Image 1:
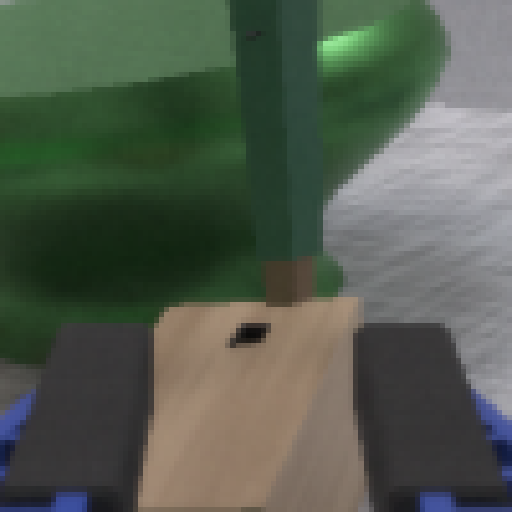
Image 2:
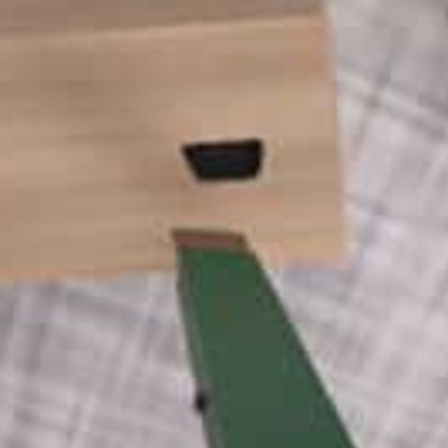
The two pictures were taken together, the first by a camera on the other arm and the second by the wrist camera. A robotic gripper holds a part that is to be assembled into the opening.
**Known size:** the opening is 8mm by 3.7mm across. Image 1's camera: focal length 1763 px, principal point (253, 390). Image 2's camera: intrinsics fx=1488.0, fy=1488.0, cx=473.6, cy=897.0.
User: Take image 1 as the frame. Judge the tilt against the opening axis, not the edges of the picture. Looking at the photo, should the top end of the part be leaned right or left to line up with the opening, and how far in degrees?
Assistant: Left, 3.7°
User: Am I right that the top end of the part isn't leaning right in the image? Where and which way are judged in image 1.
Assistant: No
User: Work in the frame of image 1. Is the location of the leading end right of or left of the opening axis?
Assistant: right
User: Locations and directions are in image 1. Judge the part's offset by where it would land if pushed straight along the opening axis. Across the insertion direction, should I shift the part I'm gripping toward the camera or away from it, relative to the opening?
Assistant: I should shift it away from the camera.
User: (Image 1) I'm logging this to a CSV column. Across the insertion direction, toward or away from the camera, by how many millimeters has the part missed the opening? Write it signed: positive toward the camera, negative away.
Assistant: 4.2
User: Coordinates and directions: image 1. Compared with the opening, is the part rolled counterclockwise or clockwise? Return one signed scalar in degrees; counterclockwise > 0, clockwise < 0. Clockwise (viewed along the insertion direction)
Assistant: -14.1
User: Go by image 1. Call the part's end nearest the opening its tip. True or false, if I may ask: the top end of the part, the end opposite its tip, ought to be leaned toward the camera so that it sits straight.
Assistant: True
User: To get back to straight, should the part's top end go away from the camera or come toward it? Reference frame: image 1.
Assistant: Toward
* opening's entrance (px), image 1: (250, 333)
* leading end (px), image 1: (293, 302)
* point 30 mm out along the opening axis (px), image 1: (217, 83)
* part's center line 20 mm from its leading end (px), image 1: (282, 126)
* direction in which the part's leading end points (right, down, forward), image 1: [0.06, 0.98, 0.17]
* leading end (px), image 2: (206, 244)
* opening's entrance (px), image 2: (225, 161)
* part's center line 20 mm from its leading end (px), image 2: (241, 345)
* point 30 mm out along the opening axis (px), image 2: (212, 314)
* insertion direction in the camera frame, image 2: [-0.07, -0.77, 0.63]
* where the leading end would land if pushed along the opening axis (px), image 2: (208, 223)
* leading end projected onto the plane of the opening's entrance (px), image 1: (297, 339)
